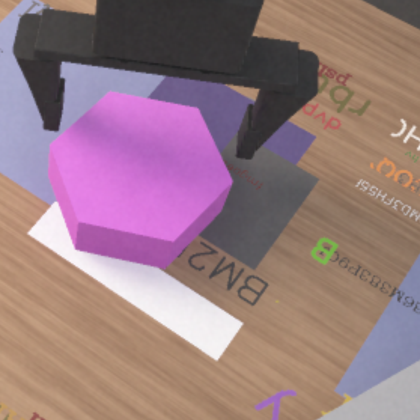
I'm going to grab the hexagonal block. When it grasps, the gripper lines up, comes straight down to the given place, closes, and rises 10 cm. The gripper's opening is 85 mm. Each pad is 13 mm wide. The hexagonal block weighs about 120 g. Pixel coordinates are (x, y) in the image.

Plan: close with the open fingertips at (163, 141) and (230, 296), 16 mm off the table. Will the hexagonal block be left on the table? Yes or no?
Yes
